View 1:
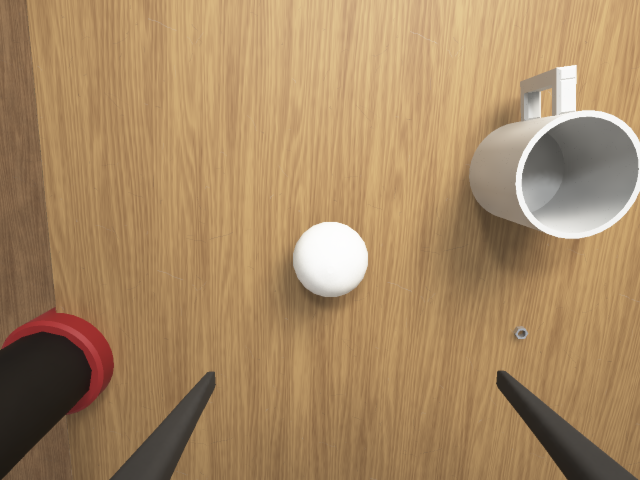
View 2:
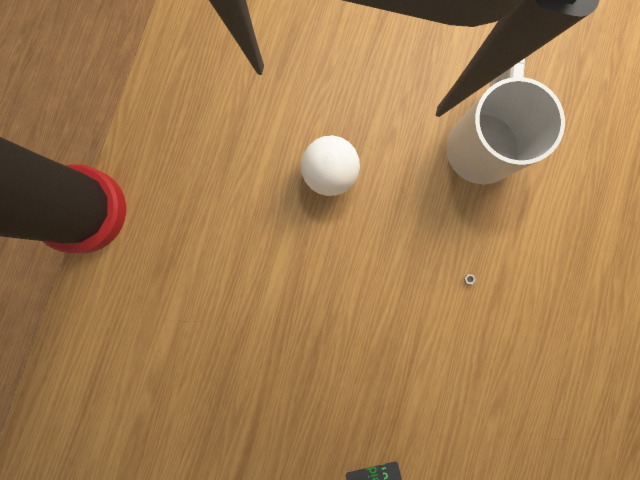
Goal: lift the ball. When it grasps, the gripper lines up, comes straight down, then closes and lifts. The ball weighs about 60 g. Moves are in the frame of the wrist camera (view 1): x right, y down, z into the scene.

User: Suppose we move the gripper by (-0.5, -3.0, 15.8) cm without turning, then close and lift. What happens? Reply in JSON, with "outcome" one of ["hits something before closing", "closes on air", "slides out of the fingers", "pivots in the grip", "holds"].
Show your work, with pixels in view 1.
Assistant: Open fingertips: (263, 265) and (396, 264)
Their height above the table: 3.6 cm
Way in: clear.
The fingers overlap it by 2.2 cm from their tips.
Width at the pads: 5.4 cm
Once gripped, the pads press on it about 10° from head-on.
Weight: about 60 g
Center of mass: (330, 259), 0.3 cm horizontally from the middle of where it's gripped
The pads can hold that.
Answer: {"outcome": "holds"}
